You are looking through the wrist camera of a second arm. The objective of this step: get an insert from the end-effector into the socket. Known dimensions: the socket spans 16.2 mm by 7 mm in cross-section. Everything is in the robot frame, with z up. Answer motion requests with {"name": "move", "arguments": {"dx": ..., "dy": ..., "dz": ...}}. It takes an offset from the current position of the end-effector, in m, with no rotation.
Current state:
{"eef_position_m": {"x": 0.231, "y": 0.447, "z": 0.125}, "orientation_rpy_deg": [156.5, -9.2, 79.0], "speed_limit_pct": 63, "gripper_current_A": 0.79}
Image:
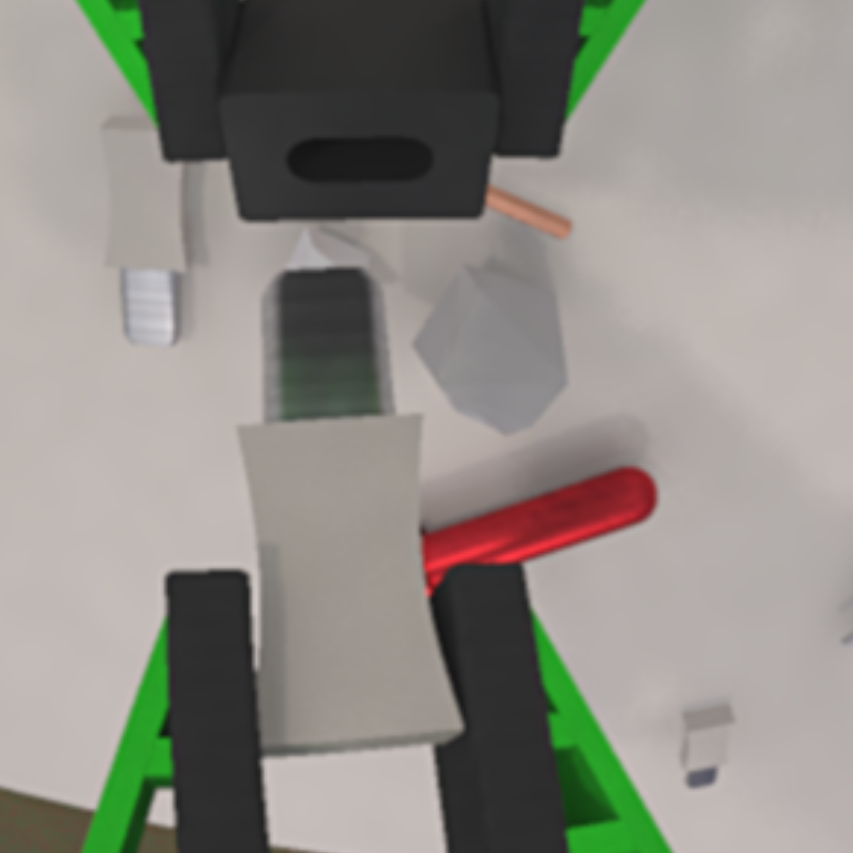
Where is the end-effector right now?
{"x": 0.231, "y": 0.447, "z": 0.125}
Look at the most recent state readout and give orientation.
[156.5, -9.2, 79.0]
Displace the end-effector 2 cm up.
{"name": "move", "arguments": {"dx": 0.000, "dy": 0.000, "dz": 0.020}}
